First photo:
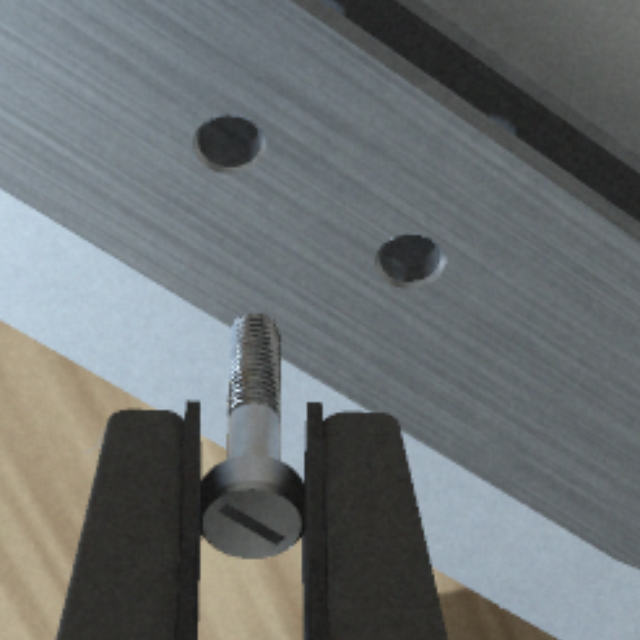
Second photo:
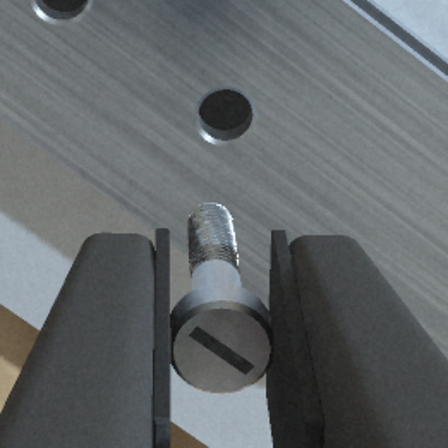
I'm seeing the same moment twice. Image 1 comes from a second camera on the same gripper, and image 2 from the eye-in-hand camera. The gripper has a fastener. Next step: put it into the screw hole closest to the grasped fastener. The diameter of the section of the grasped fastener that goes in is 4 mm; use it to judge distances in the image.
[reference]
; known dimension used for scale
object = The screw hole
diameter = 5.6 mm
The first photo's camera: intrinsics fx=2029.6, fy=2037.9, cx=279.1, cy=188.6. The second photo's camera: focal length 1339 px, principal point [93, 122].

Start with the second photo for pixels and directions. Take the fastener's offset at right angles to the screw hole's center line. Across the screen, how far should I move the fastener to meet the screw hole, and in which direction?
2.4 mm to the right
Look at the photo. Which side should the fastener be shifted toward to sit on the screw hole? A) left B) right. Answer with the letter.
B
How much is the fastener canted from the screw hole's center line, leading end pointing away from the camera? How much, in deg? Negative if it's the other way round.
-1
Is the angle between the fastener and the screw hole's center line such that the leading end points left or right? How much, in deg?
0°
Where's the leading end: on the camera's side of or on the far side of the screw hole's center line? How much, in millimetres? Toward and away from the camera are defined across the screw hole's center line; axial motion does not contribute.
far side, 0.2 mm
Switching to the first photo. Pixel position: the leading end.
[255, 331]
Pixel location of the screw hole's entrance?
[229, 144]
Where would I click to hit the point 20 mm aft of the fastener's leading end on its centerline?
[252, 519]
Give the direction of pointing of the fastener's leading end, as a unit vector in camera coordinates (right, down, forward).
[0.00, -0.59, 0.81]
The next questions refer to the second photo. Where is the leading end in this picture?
[210, 222]
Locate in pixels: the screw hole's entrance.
[225, 116]
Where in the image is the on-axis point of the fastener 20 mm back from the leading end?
[221, 346]
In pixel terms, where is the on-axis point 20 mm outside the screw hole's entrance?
[235, 194]
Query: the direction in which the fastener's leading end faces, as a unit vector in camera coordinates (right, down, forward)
[0.04, -0.37, 0.93]
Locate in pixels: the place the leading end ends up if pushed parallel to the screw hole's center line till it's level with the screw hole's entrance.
[202, 121]
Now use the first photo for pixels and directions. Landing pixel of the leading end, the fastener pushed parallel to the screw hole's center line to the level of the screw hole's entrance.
[256, 140]
